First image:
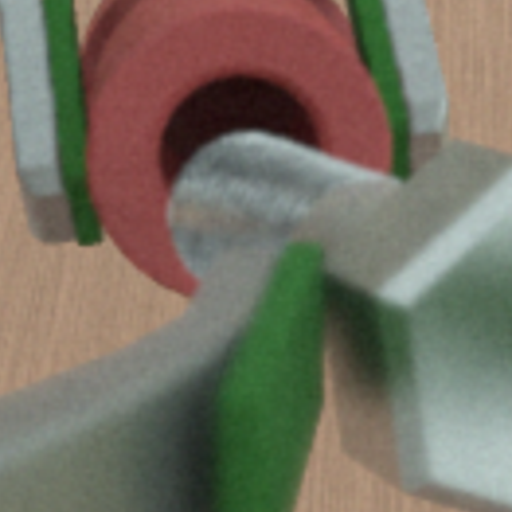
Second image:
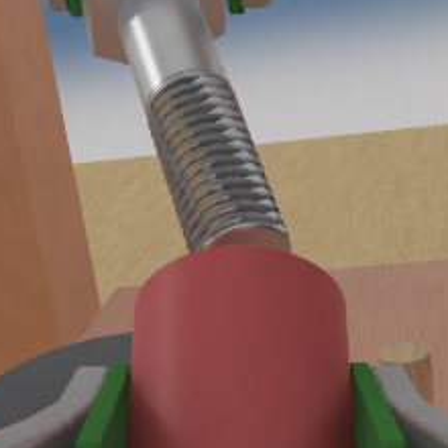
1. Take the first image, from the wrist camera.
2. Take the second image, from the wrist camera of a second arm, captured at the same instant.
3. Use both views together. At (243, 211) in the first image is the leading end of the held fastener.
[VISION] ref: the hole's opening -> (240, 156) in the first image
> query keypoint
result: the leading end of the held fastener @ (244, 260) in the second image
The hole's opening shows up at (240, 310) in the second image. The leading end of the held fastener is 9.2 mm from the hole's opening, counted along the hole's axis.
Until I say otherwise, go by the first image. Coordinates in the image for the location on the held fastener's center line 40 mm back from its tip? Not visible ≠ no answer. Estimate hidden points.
(444, 304)

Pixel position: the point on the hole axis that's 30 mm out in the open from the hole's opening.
(259, 224)

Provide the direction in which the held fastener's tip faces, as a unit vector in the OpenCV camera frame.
[-0.42, -0.05, 0.91]

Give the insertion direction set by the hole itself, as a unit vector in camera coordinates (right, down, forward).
[-0.17, -0.07, 0.98]

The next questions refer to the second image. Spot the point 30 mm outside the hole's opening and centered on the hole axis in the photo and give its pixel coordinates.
(239, 117)

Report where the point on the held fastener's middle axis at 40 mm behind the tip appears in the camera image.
(167, 41)

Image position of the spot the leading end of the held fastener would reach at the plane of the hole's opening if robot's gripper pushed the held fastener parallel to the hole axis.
(245, 324)

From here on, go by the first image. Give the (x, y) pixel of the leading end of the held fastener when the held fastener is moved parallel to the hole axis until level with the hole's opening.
(238, 191)

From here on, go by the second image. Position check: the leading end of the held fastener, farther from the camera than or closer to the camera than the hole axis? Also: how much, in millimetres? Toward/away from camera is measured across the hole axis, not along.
Farther, 2.6 mm

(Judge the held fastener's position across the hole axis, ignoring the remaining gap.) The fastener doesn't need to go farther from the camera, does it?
No, it doesn't.

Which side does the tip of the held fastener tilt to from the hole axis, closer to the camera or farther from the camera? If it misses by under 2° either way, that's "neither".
neither
